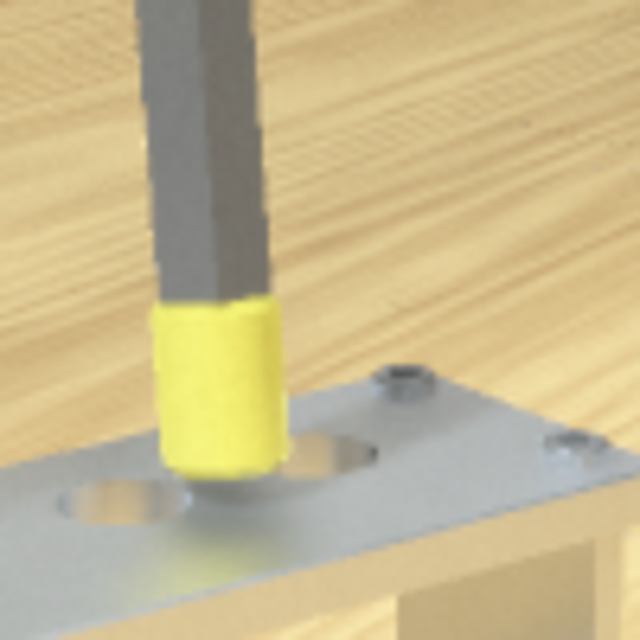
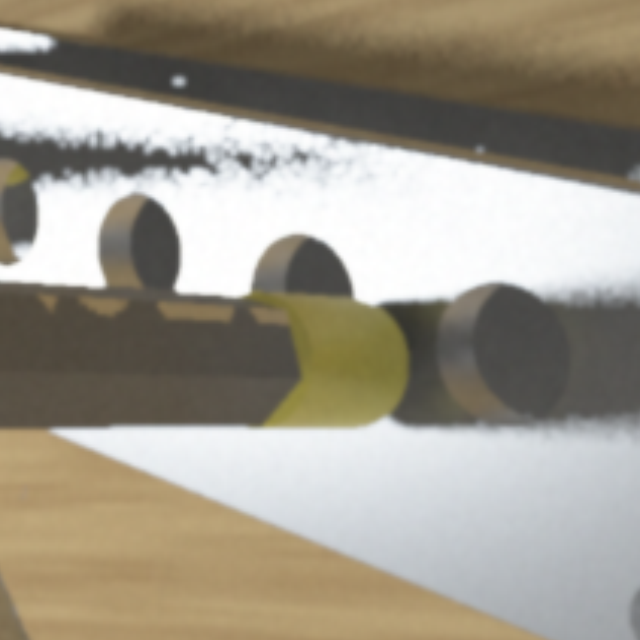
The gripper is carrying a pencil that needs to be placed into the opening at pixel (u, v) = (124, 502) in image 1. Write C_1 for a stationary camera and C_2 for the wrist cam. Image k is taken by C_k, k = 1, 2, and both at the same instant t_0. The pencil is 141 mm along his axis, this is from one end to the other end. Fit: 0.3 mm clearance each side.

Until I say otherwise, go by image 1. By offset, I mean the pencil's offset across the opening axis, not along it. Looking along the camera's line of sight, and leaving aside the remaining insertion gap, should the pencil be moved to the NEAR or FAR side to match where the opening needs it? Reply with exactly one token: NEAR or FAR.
NEAR

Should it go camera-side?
Yes.

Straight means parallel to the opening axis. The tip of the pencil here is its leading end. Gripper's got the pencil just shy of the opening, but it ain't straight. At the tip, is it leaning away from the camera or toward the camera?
Toward

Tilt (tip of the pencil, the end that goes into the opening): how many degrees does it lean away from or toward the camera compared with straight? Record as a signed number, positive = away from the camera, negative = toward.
-7°

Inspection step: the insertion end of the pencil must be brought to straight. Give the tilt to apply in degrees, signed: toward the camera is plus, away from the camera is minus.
-7°

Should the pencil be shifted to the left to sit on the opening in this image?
Yes

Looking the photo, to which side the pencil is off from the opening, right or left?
Right

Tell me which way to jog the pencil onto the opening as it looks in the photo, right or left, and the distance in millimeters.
Left, 8.2 millimeters

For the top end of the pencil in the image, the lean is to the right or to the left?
left
